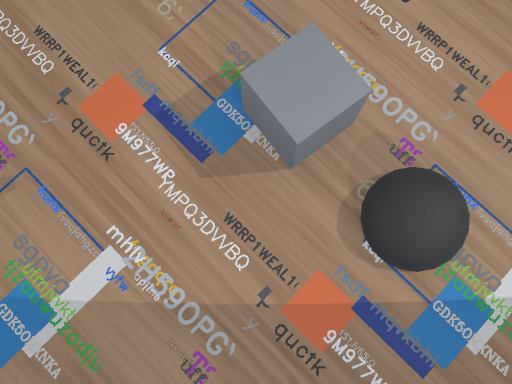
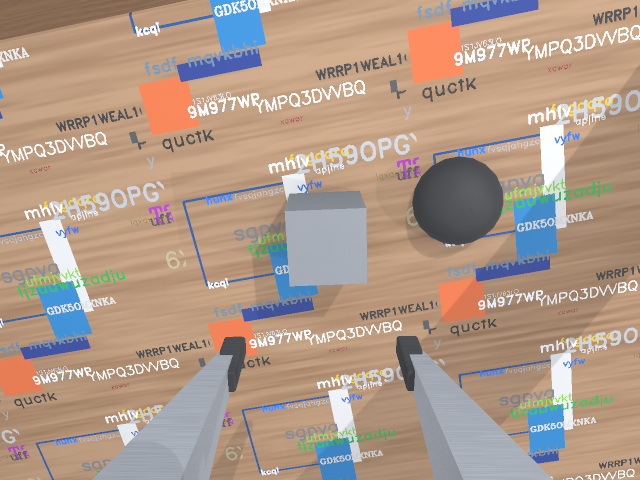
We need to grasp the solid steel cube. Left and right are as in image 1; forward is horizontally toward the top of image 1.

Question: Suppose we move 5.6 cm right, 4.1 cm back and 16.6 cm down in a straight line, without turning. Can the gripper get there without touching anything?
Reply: No
